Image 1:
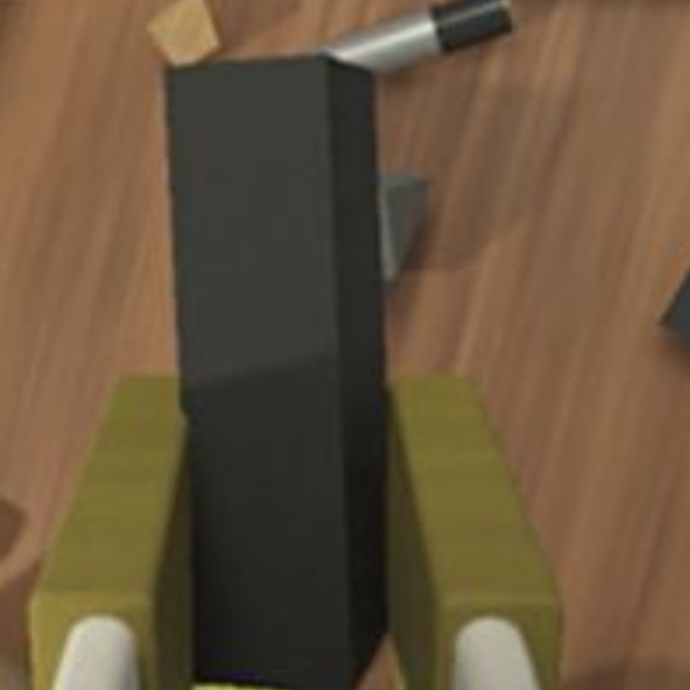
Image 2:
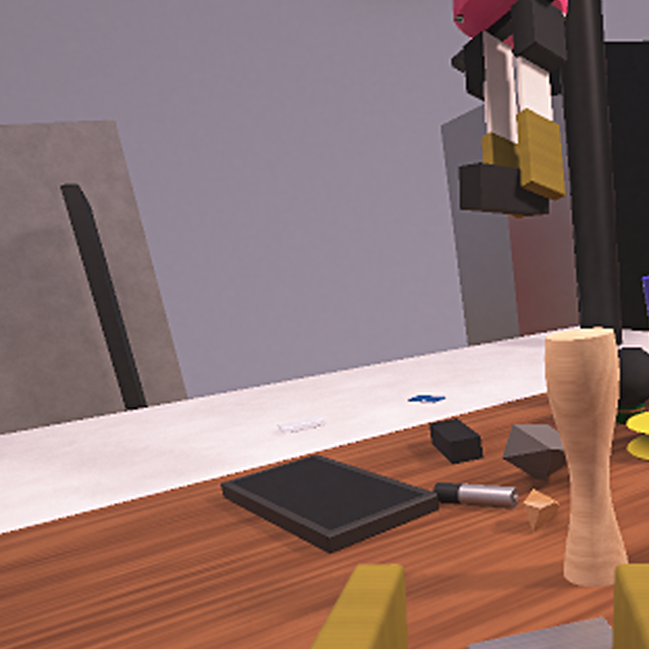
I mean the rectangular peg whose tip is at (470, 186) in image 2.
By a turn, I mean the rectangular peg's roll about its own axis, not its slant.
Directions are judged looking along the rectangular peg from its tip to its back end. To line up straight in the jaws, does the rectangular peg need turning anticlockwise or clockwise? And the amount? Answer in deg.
Anticlockwise, 15.8°
